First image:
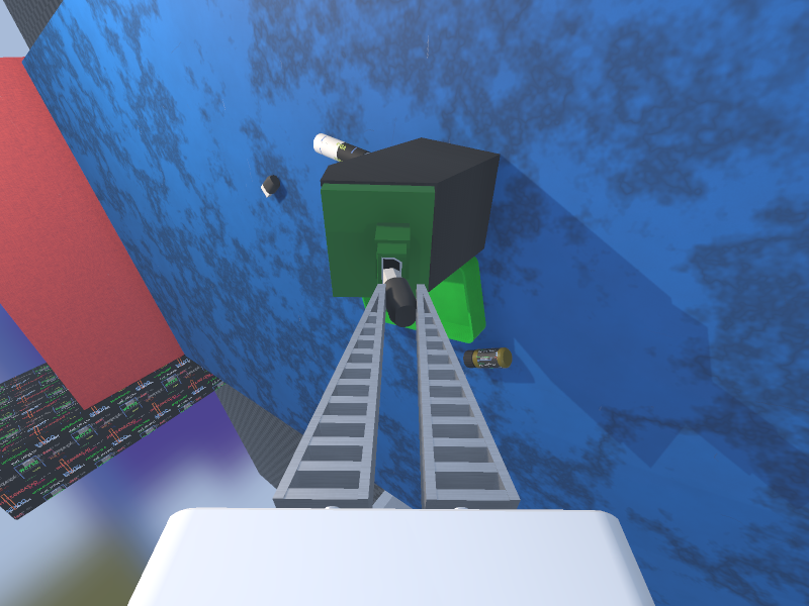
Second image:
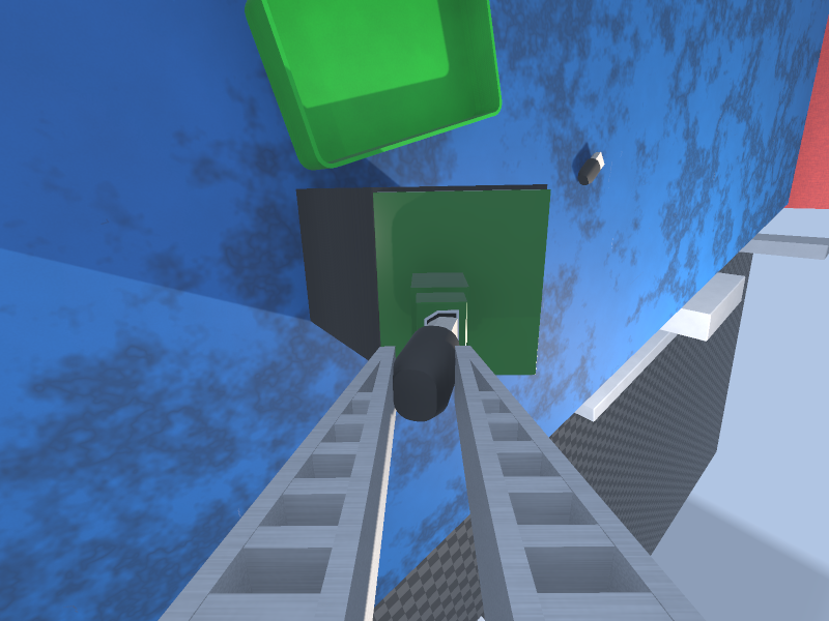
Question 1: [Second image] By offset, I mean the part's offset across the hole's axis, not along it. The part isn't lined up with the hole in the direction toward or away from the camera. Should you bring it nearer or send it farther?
Farther
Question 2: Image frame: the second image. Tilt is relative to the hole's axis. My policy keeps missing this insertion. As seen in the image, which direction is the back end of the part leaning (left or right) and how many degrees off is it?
Left, 14 degrees
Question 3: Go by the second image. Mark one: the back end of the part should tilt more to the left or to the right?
right
